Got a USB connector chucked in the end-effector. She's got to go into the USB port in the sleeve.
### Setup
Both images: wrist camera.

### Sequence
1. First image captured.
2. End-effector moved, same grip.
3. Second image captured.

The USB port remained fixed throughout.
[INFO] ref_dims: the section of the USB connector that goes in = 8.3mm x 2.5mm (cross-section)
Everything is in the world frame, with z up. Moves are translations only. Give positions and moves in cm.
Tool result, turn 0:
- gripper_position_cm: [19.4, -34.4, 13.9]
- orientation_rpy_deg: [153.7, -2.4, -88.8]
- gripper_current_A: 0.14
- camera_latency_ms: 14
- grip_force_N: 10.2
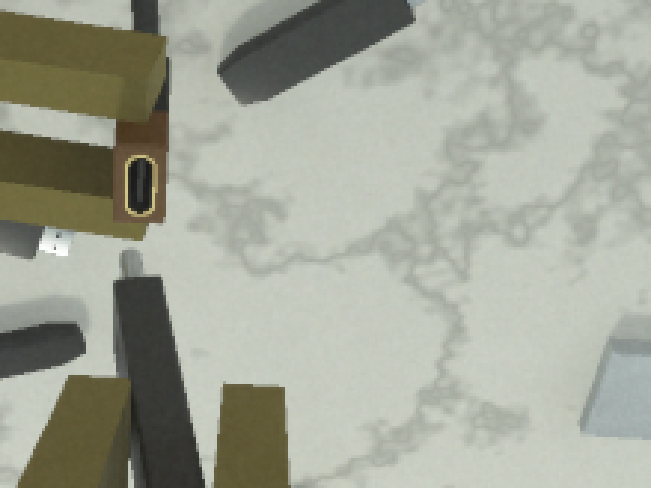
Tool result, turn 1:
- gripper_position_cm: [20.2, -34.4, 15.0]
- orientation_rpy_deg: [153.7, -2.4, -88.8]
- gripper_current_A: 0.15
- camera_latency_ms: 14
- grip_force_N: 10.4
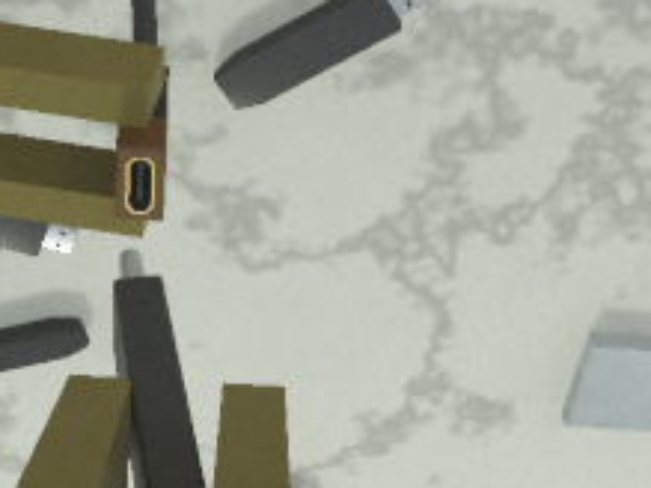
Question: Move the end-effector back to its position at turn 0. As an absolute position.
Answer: [19.4, -34.4, 13.9]
